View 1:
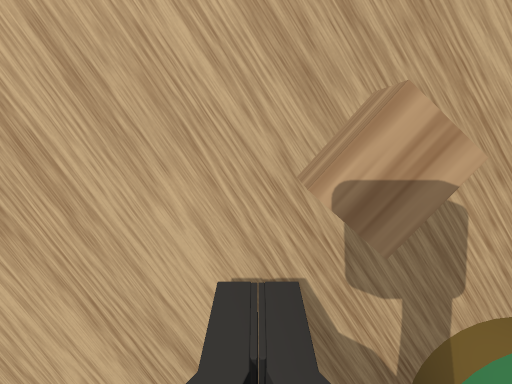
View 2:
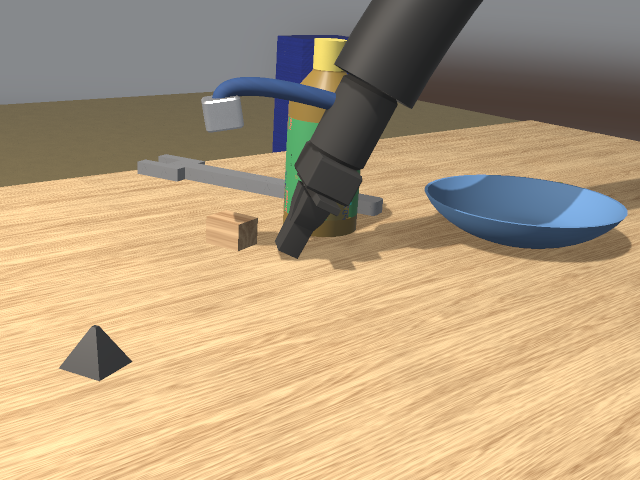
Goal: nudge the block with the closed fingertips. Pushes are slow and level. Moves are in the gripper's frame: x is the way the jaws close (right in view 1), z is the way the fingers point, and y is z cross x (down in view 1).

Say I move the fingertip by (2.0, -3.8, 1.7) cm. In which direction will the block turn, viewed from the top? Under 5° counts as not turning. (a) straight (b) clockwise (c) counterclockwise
b
